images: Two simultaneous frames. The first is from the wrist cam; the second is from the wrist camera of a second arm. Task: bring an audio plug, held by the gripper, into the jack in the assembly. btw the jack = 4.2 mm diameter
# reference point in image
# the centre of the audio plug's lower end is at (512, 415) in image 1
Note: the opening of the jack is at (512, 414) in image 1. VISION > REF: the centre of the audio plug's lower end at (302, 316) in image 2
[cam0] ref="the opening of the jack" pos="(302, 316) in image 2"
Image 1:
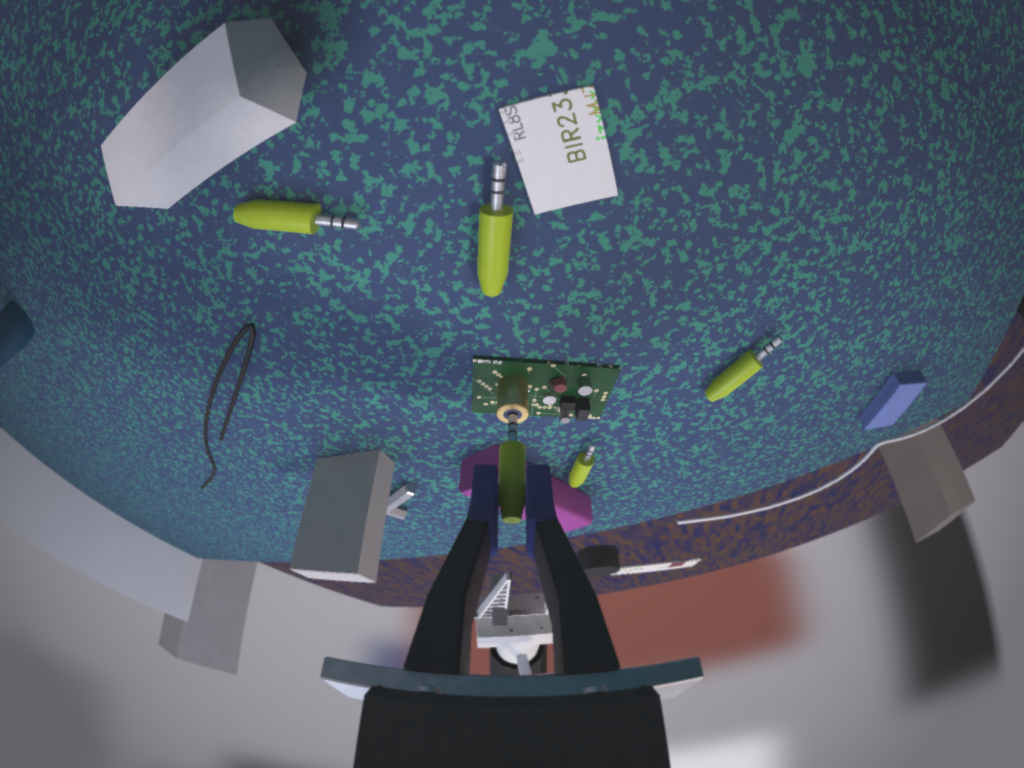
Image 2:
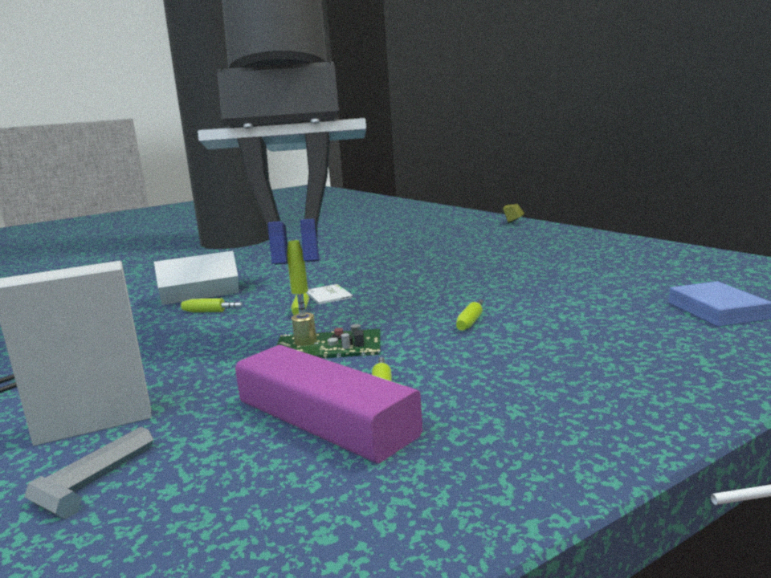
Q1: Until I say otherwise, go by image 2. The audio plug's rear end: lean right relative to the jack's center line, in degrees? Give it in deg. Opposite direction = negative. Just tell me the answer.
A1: 0

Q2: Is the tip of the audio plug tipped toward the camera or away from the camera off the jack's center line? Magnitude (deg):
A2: 0°

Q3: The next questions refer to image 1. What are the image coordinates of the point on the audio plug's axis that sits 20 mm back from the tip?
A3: (512, 461)

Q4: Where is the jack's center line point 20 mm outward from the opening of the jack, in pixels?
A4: (512, 461)

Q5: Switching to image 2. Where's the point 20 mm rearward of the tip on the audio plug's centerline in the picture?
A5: (298, 281)

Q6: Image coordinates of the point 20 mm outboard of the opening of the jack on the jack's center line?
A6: (298, 281)

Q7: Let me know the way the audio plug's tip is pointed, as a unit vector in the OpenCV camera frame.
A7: [0.08, 0.95, 0.29]

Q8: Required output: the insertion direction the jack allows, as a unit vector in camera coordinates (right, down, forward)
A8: [0.07, 0.95, 0.29]

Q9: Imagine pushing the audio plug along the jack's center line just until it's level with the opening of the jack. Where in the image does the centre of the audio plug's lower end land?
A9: (302, 316)

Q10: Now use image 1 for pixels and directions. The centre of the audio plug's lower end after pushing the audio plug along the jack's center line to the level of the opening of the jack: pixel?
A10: (512, 415)
